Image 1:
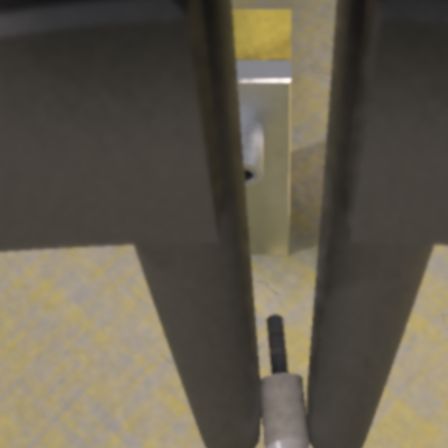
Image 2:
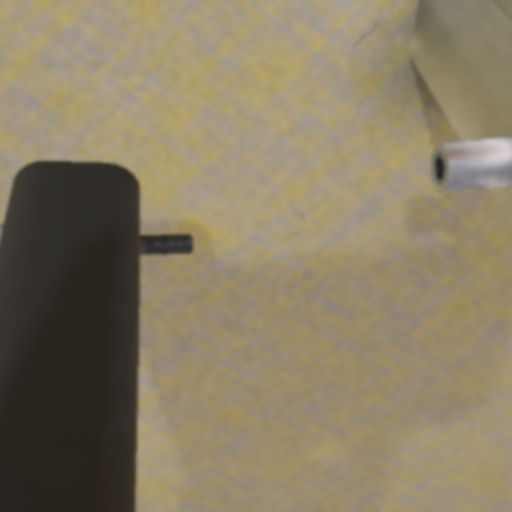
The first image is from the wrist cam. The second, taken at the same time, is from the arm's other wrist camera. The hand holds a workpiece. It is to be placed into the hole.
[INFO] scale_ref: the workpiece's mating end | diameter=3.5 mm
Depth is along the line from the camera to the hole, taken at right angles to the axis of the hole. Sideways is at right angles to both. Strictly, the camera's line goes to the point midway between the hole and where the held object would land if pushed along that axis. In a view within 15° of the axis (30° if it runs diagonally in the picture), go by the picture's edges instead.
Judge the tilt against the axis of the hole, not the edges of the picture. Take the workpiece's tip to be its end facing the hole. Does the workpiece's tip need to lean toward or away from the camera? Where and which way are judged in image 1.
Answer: It needs to lean away from the camera.
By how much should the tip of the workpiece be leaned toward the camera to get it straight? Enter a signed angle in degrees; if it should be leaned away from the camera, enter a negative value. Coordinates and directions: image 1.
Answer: -4°
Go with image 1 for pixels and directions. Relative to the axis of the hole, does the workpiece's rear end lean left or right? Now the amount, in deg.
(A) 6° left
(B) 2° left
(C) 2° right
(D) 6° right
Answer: D
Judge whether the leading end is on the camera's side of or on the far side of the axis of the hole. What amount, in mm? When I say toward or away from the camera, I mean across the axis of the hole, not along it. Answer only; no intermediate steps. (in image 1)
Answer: Camera's side, 8.2 mm
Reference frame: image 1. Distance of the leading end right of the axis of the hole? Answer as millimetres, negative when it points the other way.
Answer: +7.3
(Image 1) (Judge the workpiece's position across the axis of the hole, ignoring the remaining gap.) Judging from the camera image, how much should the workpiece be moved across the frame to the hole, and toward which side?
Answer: 7.3 mm toward the left
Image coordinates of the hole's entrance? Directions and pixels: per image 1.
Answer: (245, 175)
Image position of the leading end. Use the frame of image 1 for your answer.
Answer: (274, 316)
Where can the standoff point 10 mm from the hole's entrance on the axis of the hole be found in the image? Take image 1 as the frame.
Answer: (243, 207)
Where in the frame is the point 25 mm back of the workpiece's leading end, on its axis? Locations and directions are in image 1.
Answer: (285, 433)
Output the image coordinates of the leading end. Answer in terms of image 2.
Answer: (193, 243)
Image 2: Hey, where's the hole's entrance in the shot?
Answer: (439, 168)
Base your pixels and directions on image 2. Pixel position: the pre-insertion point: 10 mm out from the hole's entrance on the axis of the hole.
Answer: (386, 172)
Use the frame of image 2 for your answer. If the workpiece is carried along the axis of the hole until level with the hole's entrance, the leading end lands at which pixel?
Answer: (443, 228)
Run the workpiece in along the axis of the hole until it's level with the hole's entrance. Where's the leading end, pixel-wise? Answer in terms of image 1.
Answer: (275, 154)
